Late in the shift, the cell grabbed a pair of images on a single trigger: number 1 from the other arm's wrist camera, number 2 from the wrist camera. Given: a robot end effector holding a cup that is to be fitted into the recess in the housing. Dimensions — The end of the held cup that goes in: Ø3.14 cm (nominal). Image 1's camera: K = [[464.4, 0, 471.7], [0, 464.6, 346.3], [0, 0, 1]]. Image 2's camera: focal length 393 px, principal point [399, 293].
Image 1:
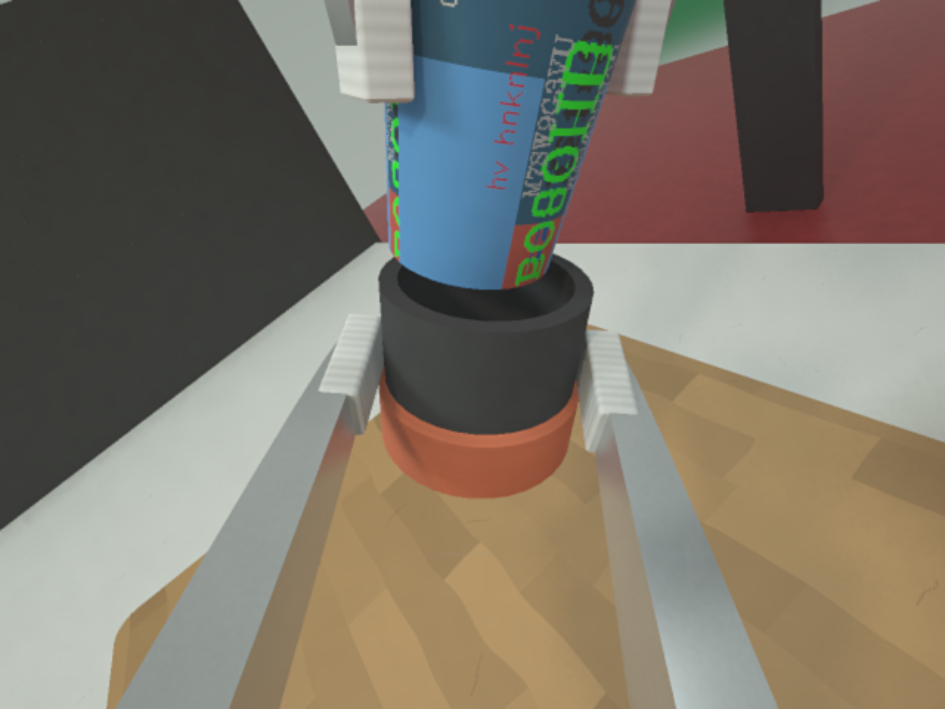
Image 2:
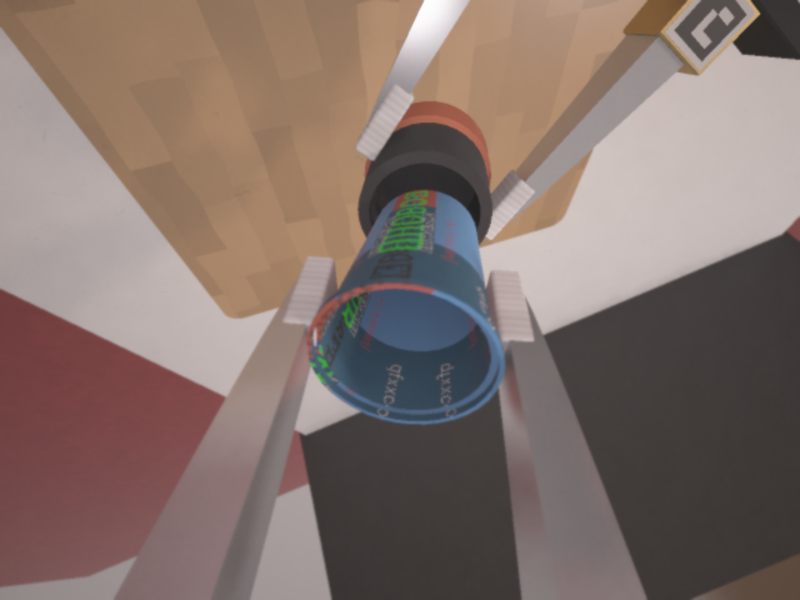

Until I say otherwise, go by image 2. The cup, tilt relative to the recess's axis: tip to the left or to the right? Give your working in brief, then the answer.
Tip at [424, 238]
50 mm back along its center line: [404, 356]
If it were straight, that would be at [415, 371]
The difference has a component of 12.6 px to the left
At about 4.73 px/mm, that's 12.6 / 4.73 = 2.7 mm
Its back end leans asin(2.7 / 50) = 3° that way, so its tip points to the right
Answer: right
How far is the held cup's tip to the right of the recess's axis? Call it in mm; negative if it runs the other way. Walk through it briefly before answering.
Tip at [424, 238], recess at [424, 216]
Gap along the axis ≈ 3.8 mm
Pushed straight in, it lands at [425, 231]
Its miss has a component of 2.3 px to the right
Scale that way ≈ 3.22 px/mm
Offset = 2.3 / 3.22 = 0.7 mm
Answer: 0.7
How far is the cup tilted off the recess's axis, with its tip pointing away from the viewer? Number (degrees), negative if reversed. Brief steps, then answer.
Tip at [424, 238]
50 mm back along its center line: [404, 356]
If it were straight, that would be at [415, 371]
The difference has a component of 13.1 px toward the viewer
At about 2.9 px/mm, that's 13.1 / 2.9 = 4.5 mm
Its back end leans asin(4.5 / 50) = 5° that way, so its tip points away from the viewer
Answer: 5
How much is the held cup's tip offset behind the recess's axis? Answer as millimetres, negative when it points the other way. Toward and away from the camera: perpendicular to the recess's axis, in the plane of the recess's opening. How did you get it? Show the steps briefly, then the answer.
Image 2: tip at [424, 238], recess at [424, 216]
Image 1: tip at [469, 249], recess at [486, 277]
Let g be the gap along the axis, d the offset away from image 2's camera, and s the offset to the right in image 2
s ≈ 0.7 mm
In image 2 it looks 6.7 mm out along the axis: 0.52 g + 0.85 d = 6.7
In image 1 it looks 5.2 mm out along the axis: 0.91 g + 0.35 d - 0.23 s = 5.2
Solving: g = 3.7 mm, d = 5.6 mm
Answer: 5.6
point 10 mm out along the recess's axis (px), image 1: [489, 226]
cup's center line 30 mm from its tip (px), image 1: [495, 74]
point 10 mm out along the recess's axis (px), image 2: [422, 235]
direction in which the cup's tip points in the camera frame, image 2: [0.14, -0.60, 0.79]
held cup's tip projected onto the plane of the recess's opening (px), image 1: [468, 267]
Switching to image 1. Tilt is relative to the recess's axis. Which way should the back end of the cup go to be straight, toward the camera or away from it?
Away from the camera, by 3°.
